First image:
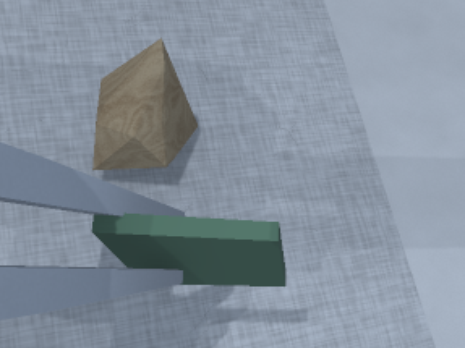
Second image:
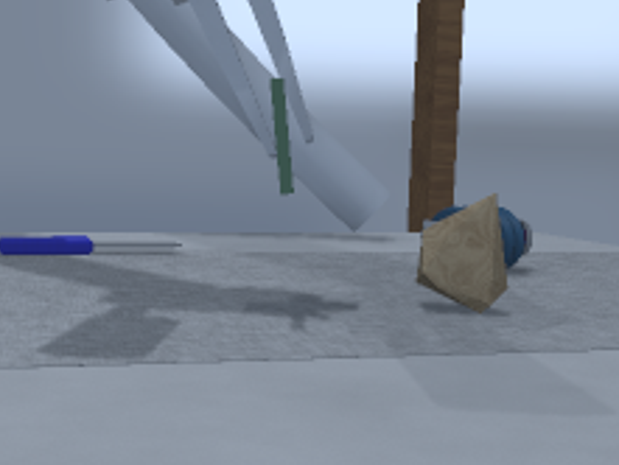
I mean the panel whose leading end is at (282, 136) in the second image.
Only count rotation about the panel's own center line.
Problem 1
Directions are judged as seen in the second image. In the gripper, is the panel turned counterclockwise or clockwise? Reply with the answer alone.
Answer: Clockwise

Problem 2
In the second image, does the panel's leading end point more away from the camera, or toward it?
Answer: Toward

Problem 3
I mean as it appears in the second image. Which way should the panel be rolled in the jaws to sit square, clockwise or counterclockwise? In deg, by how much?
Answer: Counterclockwise, 17°

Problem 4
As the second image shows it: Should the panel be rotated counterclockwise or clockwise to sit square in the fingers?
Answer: Counterclockwise

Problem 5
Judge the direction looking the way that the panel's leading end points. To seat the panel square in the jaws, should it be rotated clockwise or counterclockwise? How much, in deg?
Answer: Clockwise, 17°
